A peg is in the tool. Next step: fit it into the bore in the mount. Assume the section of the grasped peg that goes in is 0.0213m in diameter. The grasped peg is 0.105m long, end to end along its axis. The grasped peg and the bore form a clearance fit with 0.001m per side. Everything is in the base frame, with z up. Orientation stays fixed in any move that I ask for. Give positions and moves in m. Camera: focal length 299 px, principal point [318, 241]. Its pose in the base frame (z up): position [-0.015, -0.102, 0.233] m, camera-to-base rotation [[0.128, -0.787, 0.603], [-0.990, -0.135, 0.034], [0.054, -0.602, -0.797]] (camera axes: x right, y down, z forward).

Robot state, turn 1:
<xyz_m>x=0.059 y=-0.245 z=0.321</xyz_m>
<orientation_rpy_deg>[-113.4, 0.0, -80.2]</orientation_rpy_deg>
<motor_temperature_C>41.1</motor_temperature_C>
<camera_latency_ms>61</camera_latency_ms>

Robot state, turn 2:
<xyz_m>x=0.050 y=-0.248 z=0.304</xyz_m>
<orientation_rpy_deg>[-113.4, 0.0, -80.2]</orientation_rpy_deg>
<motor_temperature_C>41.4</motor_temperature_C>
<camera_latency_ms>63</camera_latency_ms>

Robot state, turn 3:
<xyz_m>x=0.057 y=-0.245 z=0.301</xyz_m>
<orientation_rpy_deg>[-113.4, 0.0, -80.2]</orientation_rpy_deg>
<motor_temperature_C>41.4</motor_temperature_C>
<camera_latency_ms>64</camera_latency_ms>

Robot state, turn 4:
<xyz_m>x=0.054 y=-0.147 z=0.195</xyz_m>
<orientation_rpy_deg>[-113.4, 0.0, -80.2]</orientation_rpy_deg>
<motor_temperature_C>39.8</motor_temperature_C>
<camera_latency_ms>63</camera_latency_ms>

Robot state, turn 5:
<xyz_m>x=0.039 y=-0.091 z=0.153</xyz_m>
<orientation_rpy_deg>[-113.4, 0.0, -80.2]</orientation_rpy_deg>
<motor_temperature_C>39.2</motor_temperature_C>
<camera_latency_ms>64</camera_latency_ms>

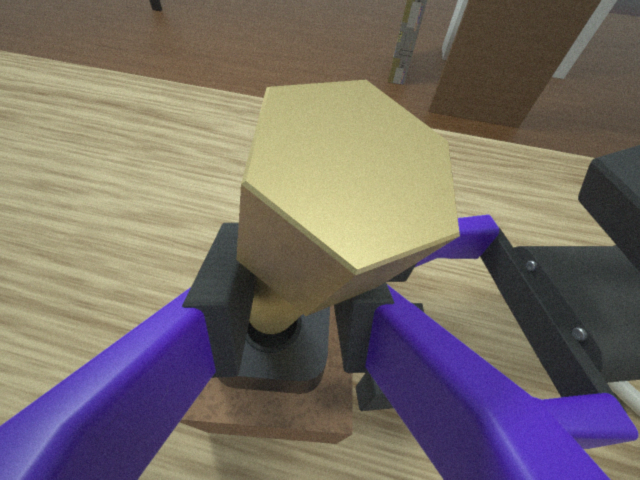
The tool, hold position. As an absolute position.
x=0.039 y=-0.091 z=0.153
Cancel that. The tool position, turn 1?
x=0.059 y=-0.245 z=0.321
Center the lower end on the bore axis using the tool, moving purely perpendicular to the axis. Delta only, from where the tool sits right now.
x=-0.003 y=0.000 z=0.000
